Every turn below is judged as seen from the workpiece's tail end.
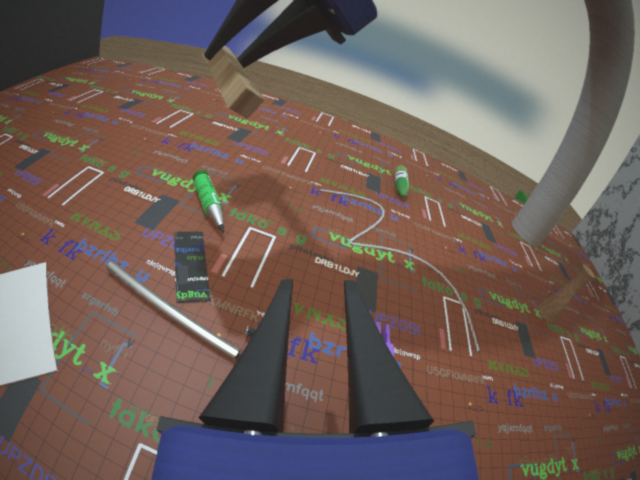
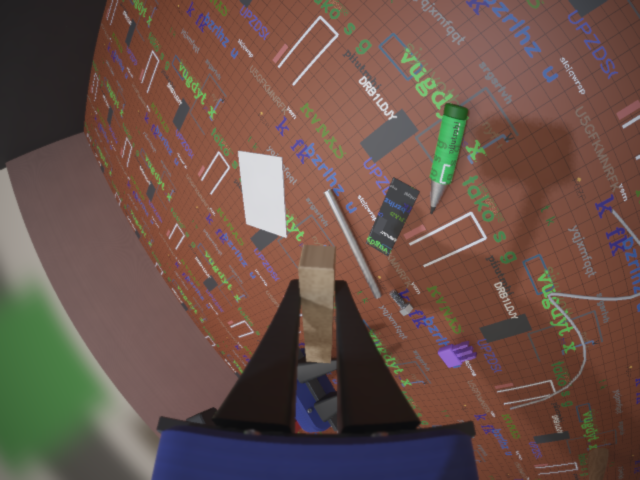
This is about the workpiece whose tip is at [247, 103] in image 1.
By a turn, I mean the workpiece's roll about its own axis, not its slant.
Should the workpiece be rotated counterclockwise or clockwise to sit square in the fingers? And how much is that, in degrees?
counterclockwise, 5°
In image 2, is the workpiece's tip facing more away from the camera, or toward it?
away
